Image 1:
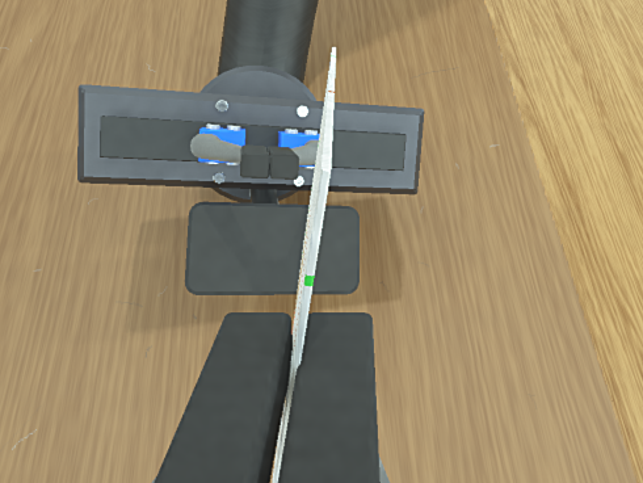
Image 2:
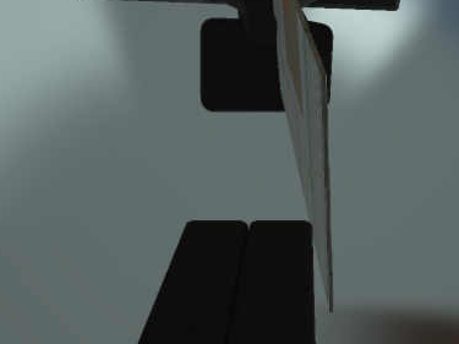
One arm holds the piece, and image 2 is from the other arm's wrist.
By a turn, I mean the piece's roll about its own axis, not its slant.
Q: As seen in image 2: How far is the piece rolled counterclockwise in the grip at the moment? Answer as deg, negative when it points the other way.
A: 9
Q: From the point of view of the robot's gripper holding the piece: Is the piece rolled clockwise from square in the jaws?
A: Yes
